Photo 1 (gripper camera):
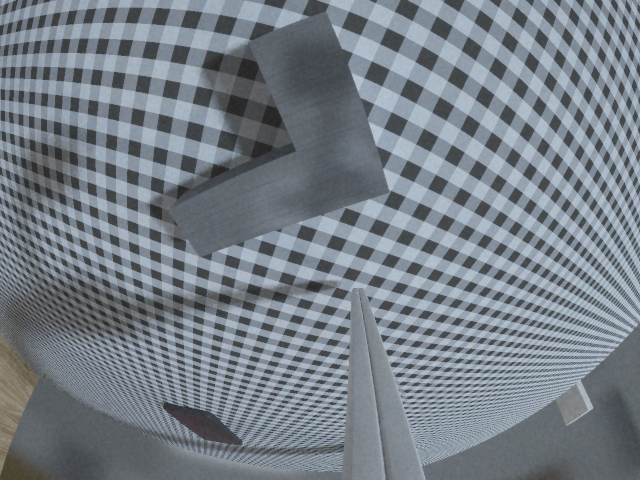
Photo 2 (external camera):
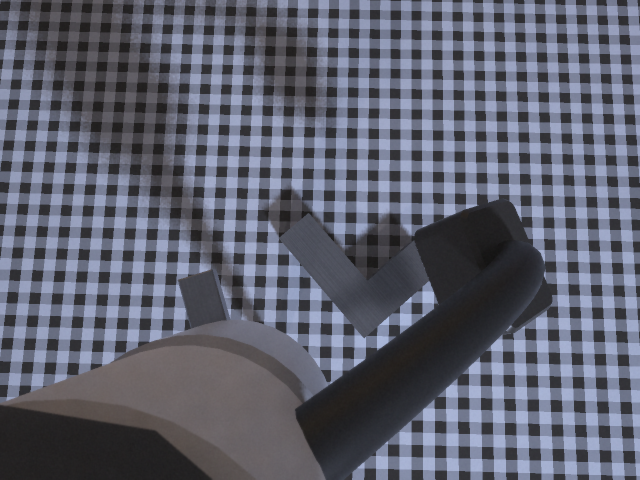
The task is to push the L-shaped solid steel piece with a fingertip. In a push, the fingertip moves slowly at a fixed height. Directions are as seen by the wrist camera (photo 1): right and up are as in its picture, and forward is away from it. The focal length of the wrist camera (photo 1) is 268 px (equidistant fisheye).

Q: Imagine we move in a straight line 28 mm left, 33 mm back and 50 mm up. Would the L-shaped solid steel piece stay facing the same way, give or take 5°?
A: Yes.
